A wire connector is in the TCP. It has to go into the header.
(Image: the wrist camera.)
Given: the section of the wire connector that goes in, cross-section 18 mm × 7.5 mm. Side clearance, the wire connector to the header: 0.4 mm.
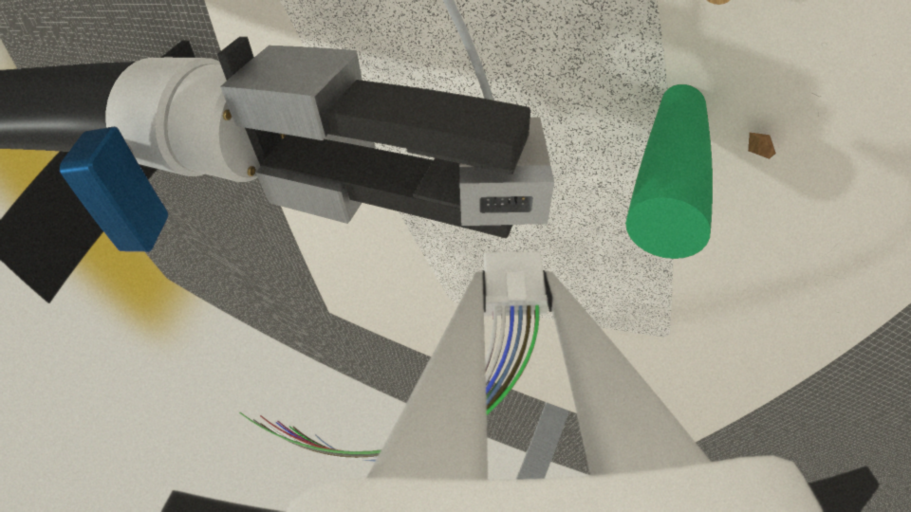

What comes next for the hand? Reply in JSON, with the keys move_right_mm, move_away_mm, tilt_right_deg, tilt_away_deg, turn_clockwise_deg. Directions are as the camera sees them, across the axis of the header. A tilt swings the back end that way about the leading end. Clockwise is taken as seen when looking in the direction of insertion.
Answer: {"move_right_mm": -0.1, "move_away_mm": 0.2, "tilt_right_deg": 0, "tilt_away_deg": 0, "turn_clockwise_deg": 0}
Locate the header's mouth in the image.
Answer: [506, 204]
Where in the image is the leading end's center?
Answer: [511, 258]
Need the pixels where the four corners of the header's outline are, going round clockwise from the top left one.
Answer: [479, 197], [533, 196], [531, 212], [479, 213]
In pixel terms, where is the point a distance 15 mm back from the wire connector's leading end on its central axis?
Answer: [515, 298]
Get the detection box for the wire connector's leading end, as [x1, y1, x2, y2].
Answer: [483, 250, 540, 266]
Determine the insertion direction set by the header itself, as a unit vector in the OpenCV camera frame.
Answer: [0.00, -0.79, 0.61]
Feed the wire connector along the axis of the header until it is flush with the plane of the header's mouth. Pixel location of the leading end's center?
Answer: [506, 204]
